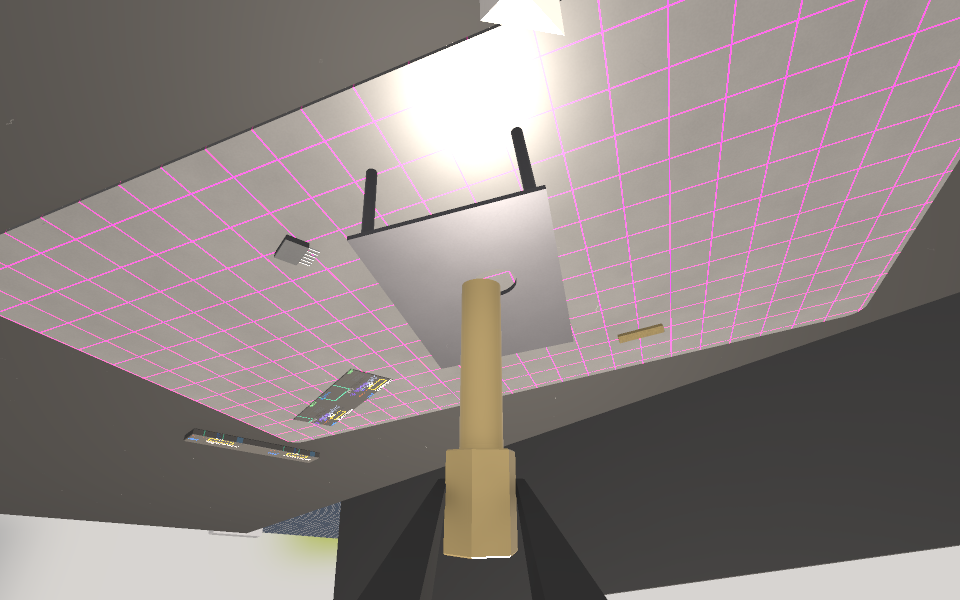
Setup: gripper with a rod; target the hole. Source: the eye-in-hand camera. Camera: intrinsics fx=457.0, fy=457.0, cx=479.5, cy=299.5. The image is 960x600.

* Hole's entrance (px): (494, 283)
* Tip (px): (481, 286)
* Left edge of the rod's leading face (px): (461, 287)
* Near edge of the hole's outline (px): (493, 269)
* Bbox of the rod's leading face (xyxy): [462, 278, 500, 294]
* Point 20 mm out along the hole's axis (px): (500, 320)
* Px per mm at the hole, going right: 2.2
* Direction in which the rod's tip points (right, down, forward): [0.00, -0.93, 0.38]
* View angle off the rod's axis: 66°
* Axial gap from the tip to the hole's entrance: 6 mm
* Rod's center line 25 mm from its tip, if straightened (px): (487, 336)
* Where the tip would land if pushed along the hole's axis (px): (479, 275)
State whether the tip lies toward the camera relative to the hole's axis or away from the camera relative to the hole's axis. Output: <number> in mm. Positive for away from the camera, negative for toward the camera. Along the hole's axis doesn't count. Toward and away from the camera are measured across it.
-7
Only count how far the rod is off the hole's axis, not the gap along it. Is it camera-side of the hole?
Yes.
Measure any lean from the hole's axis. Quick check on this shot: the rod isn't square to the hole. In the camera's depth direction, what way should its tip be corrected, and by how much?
Away from the camera, 13°
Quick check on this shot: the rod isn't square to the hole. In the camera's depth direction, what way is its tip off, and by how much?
Toward the camera, 13°
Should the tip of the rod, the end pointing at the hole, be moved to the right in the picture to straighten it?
No
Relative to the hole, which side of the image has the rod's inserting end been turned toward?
Right
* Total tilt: 15°
